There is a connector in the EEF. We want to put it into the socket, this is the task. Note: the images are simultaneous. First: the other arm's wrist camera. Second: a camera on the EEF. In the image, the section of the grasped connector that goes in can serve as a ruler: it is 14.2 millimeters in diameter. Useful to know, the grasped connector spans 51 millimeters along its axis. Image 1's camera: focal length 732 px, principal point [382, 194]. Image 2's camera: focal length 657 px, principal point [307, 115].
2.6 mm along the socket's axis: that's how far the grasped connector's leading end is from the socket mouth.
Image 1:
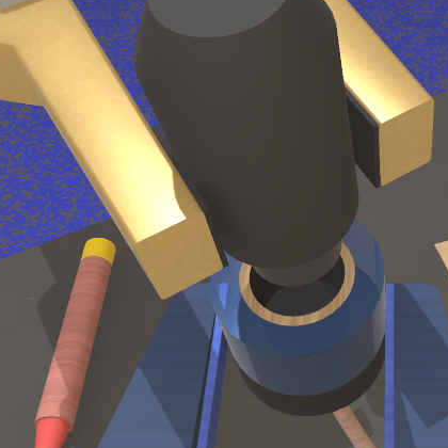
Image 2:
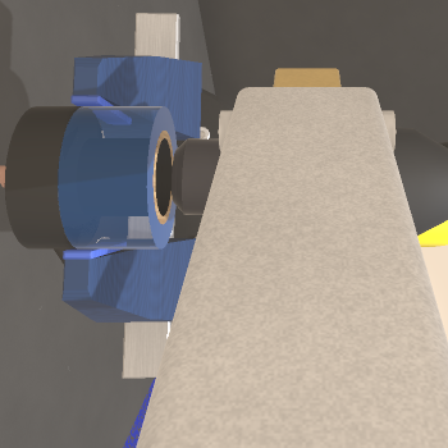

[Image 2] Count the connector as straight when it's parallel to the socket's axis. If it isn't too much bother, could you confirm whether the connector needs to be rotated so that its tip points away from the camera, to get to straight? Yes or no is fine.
Yes

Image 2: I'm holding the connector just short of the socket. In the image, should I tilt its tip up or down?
Down

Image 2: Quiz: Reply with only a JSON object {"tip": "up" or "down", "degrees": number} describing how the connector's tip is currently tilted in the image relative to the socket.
{"tip": "up", "degrees": 2}

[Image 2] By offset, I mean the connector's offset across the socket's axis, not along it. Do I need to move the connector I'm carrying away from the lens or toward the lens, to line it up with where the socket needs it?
I need to move it away from the lens.

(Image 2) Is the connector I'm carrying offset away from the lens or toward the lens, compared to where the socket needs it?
It's offset toward the lens.

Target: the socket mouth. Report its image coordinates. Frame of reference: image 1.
[297, 273]

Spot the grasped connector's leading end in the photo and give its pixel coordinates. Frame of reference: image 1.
[297, 250]

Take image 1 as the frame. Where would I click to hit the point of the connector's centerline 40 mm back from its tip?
[243, 67]

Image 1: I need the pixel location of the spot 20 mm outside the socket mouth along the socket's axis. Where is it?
[280, 194]

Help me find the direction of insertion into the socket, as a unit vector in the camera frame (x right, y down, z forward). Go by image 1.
[0.02, 0.61, 0.80]

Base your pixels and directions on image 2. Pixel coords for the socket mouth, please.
[164, 177]

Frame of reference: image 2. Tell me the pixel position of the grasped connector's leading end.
[175, 175]

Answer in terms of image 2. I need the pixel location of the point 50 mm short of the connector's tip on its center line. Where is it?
[441, 184]

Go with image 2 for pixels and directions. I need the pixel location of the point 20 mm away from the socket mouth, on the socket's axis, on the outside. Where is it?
[269, 177]

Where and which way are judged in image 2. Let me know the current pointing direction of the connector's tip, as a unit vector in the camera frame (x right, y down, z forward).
[-1.00, -0.04, -0.06]

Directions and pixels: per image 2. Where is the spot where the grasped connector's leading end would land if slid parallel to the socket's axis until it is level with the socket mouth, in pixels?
[161, 175]

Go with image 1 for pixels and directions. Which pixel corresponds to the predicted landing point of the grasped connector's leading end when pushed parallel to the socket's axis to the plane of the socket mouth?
[299, 260]

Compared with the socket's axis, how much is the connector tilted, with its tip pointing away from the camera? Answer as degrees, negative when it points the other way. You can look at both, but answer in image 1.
+3

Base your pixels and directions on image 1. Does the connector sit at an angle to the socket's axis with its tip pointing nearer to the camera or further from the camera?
further
